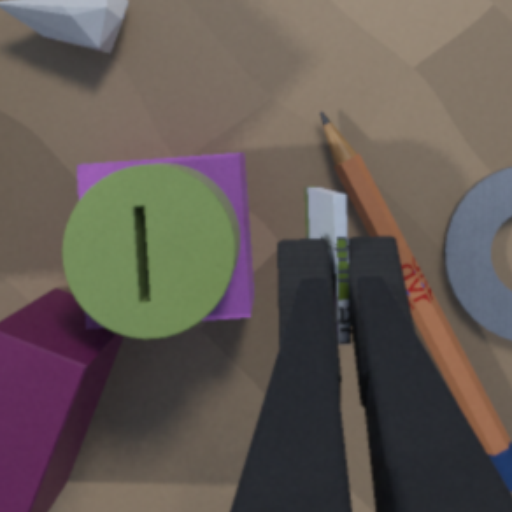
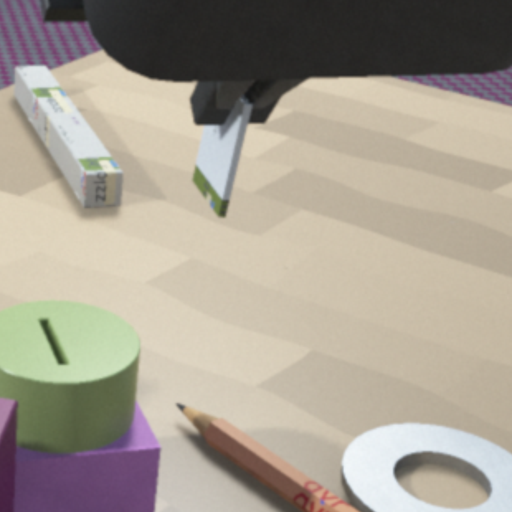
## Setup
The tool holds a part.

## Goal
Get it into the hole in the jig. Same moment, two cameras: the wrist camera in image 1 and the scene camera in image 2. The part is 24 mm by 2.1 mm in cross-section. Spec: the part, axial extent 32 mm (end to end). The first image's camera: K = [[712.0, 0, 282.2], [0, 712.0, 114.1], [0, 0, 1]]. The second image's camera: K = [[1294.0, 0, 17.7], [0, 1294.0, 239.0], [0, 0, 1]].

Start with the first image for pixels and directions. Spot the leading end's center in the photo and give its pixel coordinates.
(311, 244)
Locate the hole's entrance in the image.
(141, 254)
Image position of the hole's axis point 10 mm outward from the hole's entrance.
(134, 260)
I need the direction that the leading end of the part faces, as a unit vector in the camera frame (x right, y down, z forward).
[-0.12, 0.06, 0.99]
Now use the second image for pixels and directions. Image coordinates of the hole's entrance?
(53, 340)
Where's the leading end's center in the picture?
(208, 199)
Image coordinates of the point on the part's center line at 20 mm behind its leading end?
(223, 130)
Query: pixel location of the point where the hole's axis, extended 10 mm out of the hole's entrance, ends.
(55, 309)
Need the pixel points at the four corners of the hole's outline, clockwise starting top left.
(38, 319), (48, 318), (69, 363), (59, 364)
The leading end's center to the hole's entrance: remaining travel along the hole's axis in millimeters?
38 mm
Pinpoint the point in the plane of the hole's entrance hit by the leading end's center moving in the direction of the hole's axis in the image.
(195, 321)
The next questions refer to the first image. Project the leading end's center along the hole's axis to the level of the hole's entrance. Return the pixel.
(304, 225)
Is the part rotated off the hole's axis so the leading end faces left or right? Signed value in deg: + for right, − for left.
-6.8
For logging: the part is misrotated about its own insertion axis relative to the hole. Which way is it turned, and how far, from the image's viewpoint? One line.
clockwise 2.2 degrees
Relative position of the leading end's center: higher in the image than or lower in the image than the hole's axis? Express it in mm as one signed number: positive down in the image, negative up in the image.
-7
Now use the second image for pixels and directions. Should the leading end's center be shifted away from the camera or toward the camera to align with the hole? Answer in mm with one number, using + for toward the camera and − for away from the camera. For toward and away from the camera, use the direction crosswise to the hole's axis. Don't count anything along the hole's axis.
18
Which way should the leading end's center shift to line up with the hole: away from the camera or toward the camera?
toward
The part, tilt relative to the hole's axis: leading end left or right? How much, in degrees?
left, 6.5°
